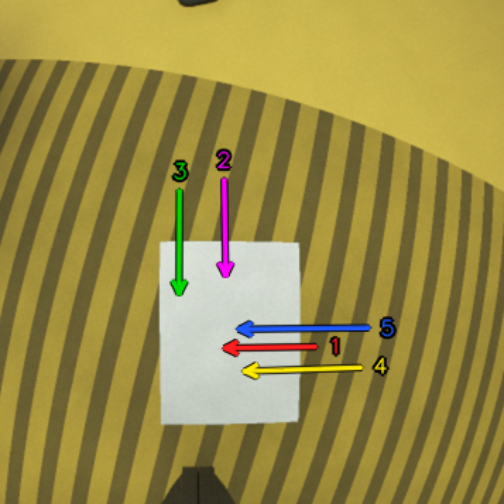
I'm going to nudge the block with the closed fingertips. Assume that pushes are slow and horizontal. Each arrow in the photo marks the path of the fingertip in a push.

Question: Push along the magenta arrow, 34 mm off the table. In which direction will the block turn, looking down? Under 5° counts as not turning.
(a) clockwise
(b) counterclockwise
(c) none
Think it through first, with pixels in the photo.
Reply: The push goes from (224, 179) to (225, 275).
In the photo, it goes mostly down.
The center of mass is at (224, 330).
The push's line passes through the center of mass.
Pushing down, through the center of mass, slides it with almost no turn.
Answer: c
